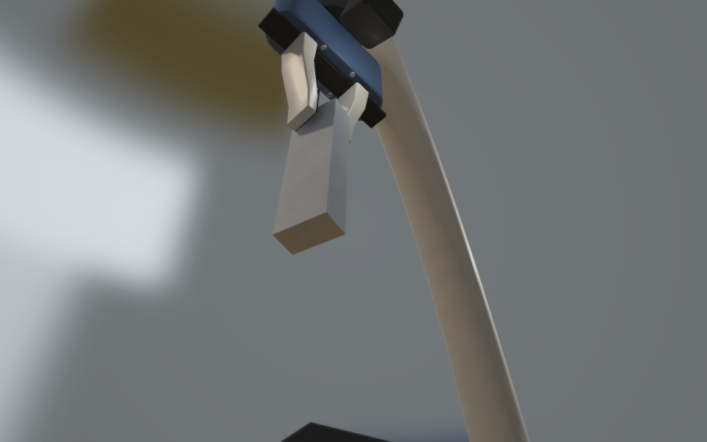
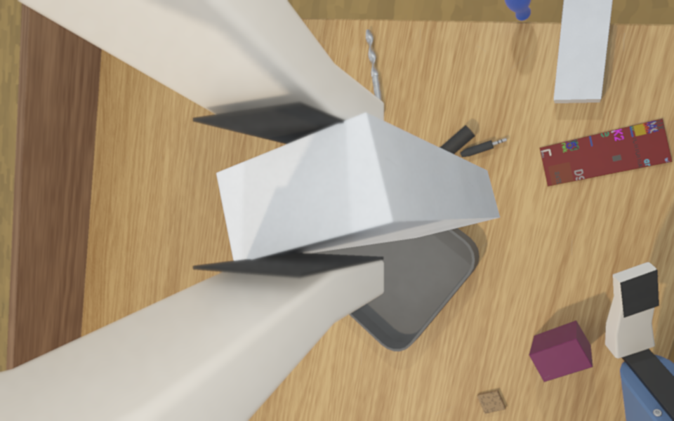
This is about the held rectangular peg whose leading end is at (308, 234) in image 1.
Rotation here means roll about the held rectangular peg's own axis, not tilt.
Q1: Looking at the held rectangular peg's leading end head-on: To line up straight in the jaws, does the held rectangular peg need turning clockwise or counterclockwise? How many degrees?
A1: 14 deg counterclockwise
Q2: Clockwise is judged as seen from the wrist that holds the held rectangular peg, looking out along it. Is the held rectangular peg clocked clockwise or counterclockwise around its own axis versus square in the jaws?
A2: counterclockwise
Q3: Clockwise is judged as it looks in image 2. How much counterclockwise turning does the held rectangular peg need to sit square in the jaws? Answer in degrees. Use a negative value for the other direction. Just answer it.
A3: -14
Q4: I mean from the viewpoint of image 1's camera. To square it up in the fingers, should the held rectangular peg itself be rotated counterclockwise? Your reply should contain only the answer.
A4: yes
